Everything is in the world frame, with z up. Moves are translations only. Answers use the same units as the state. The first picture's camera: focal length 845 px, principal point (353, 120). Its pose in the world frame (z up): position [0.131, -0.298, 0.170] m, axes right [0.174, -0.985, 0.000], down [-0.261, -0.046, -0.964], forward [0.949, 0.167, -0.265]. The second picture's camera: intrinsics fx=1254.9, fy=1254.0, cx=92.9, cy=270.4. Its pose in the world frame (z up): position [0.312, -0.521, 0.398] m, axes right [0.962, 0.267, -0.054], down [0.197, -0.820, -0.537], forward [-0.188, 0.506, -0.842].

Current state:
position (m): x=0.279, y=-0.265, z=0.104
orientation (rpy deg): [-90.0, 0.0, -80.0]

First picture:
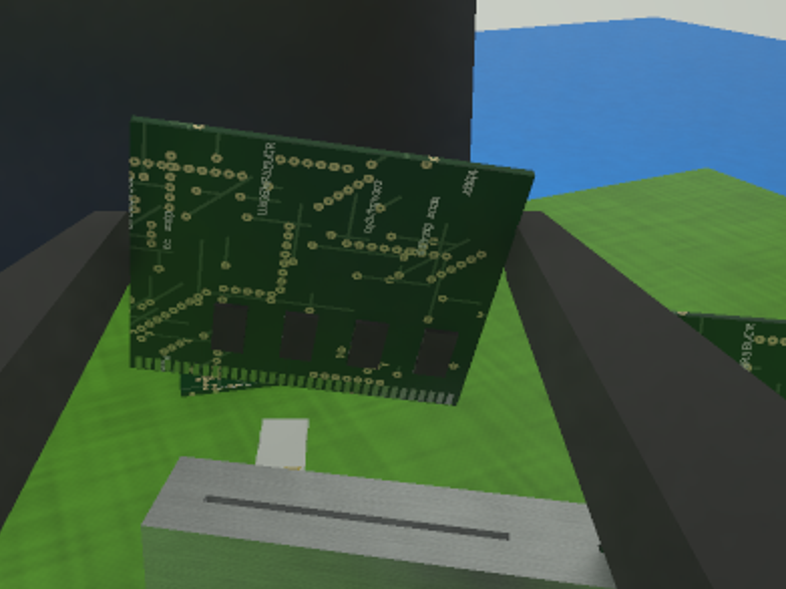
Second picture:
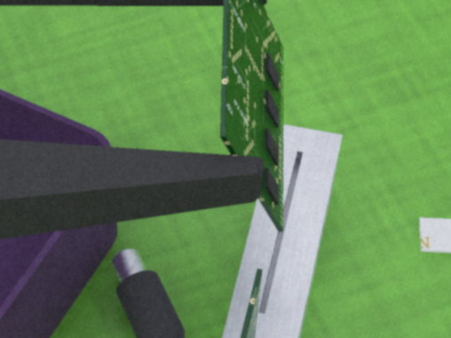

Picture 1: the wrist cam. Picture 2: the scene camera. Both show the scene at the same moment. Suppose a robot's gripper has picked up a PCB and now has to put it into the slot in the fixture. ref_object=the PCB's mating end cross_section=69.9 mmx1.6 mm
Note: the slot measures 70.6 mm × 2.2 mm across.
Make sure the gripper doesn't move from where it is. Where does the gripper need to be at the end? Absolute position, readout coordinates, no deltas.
x=0.279, y=-0.265, z=0.104
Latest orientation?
[-90.0, 0.0, -80.0]
